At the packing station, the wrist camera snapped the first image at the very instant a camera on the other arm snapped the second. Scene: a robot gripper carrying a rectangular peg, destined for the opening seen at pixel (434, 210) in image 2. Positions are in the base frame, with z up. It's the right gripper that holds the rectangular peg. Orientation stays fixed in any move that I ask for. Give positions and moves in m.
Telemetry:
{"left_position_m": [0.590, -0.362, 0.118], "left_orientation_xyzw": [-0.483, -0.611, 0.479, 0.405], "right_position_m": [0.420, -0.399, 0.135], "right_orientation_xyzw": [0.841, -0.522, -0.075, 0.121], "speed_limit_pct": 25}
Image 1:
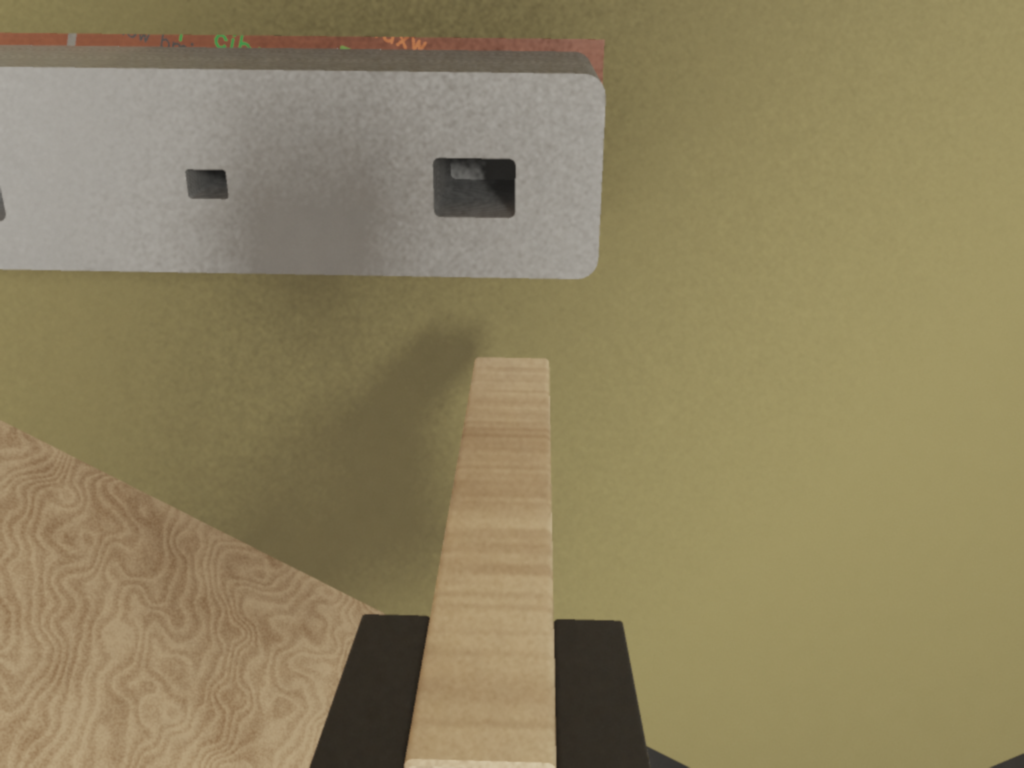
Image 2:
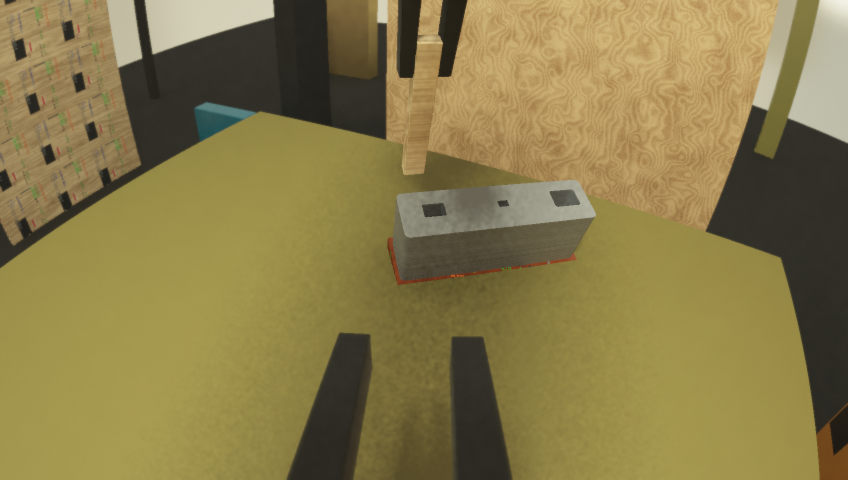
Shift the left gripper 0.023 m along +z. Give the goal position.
[0.590, -0.362, 0.141]
